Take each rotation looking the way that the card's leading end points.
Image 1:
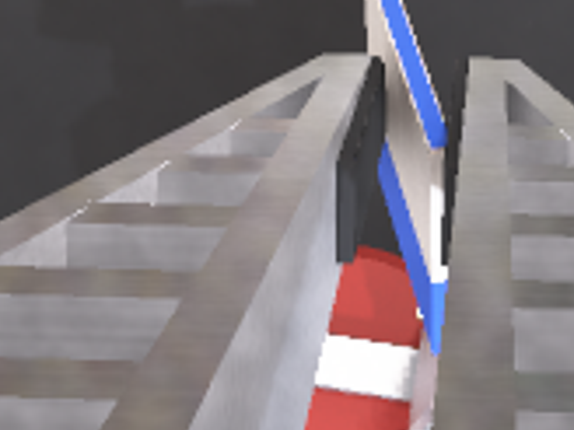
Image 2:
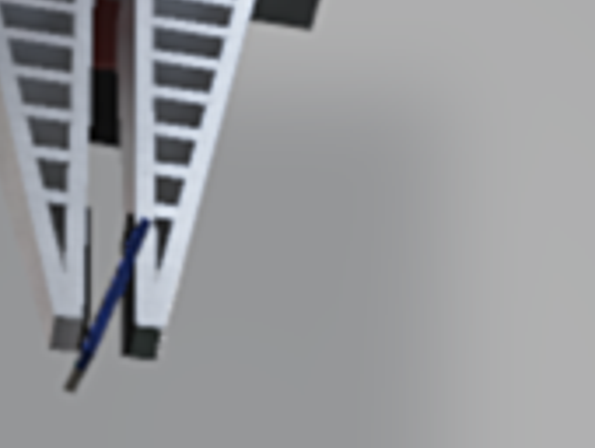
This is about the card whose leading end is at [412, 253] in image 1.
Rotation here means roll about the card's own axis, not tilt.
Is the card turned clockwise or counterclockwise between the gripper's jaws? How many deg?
18 degrees counterclockwise
